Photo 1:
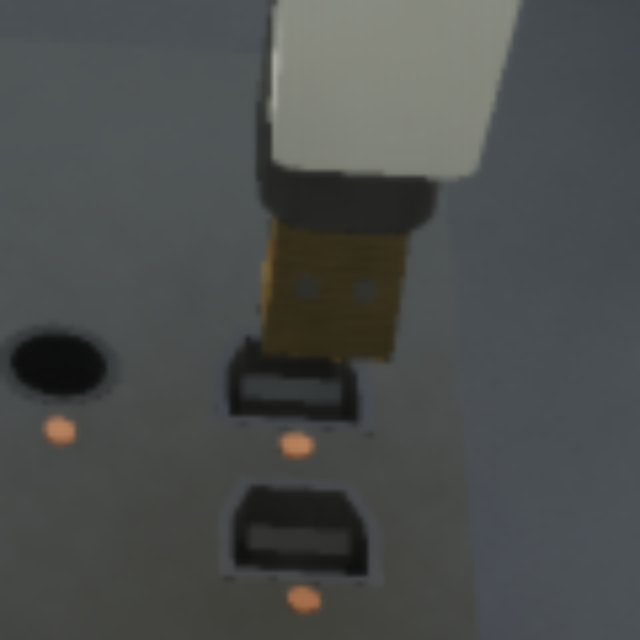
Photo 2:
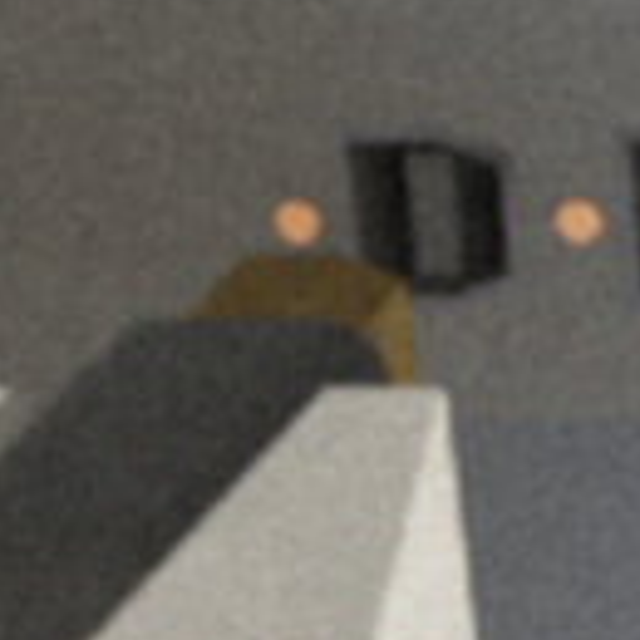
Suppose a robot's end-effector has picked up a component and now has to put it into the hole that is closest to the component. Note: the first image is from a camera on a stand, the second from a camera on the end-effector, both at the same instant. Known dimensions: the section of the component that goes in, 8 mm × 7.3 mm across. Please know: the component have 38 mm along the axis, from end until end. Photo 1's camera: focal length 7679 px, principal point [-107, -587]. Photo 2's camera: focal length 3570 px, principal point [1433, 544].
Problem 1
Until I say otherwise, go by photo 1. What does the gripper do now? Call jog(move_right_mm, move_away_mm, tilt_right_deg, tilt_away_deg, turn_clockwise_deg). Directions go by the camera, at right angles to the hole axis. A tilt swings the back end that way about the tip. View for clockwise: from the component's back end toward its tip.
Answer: jog(0.1, 0.0, 0, 0, 0)
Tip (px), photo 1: [324, 321]
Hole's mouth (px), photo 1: [299, 530]
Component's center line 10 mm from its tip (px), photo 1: [341, 195]
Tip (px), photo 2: [334, 334]
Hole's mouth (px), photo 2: [429, 219]
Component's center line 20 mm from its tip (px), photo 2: [198, 502]
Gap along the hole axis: 17 mm
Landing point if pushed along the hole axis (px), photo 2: [429, 216]
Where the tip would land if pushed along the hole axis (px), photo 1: [297, 530]
